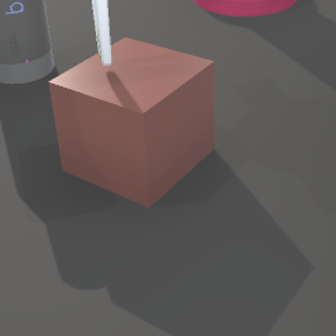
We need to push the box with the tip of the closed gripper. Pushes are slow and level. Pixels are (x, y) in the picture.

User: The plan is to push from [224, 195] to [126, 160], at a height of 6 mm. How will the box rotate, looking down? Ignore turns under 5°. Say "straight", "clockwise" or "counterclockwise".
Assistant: clockwise
